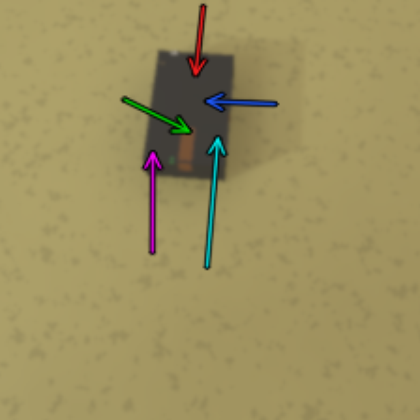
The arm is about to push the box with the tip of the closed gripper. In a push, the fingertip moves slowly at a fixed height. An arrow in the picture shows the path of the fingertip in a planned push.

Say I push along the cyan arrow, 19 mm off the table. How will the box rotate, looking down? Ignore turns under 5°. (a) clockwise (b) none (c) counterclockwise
c
